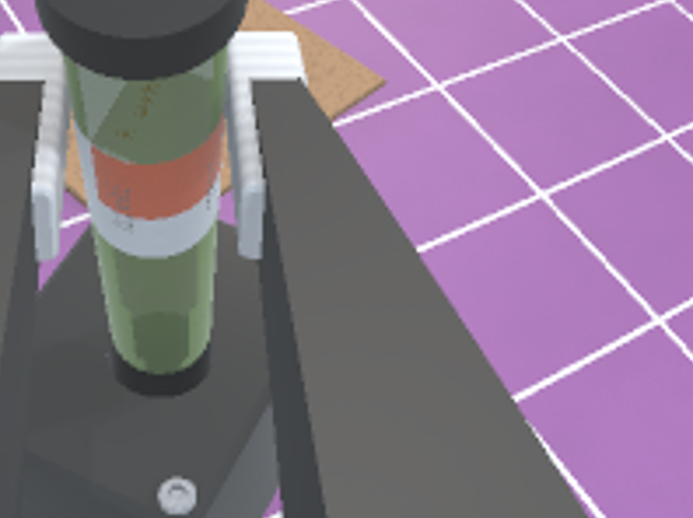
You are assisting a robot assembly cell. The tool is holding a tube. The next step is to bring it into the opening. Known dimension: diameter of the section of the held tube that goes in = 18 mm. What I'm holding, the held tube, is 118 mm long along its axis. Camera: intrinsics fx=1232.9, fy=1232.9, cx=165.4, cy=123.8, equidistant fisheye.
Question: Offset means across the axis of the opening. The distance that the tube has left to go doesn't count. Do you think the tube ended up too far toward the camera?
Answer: Yes
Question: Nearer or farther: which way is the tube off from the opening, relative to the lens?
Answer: Nearer
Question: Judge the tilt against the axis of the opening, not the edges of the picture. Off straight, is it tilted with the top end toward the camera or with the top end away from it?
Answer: Top toward
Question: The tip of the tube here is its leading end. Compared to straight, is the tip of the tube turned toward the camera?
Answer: No
